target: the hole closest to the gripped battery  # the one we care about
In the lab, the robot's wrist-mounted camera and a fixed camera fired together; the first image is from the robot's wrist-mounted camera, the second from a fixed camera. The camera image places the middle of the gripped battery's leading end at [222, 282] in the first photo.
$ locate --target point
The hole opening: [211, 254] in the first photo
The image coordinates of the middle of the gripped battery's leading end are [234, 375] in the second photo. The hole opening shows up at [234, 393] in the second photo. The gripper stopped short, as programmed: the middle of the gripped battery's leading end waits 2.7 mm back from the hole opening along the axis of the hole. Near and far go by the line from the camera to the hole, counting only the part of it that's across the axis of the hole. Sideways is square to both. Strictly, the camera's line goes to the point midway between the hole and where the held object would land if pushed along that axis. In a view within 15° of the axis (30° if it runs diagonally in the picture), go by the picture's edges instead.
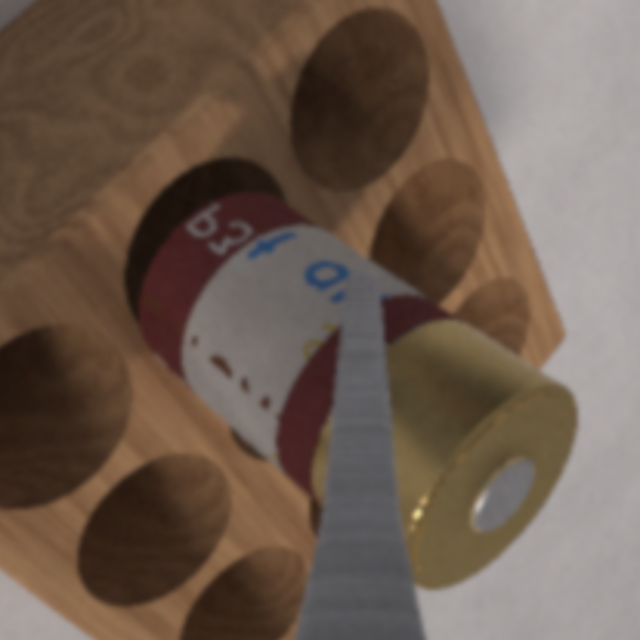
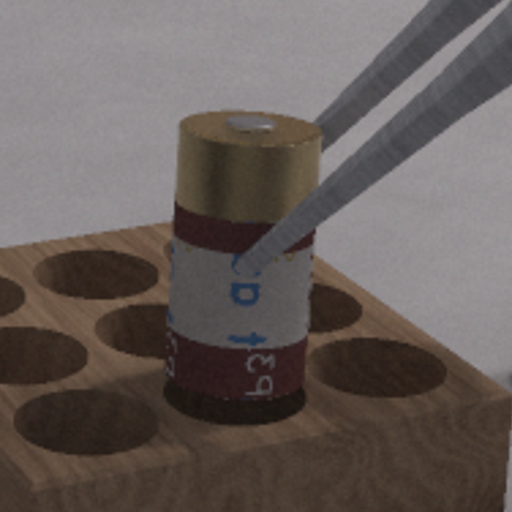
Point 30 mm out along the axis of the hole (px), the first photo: [334, 328]
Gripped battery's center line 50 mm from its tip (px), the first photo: [439, 449]
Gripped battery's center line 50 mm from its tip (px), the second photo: [247, 172]
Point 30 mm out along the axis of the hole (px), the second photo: [239, 276]
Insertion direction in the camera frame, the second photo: [0.00, 0.94, 0.33]
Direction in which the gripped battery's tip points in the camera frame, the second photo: [-0.03, 0.97, 0.24]
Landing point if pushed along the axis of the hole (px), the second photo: [233, 385]
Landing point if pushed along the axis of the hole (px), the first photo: [213, 276]
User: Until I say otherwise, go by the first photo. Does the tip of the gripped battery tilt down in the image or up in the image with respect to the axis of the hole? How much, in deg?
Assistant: Up, 5°
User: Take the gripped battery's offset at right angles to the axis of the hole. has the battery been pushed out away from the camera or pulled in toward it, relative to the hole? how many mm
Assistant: pushed out away from the camera, 3.0 mm
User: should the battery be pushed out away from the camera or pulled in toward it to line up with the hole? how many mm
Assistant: pulled in toward the camera, 3.0 mm
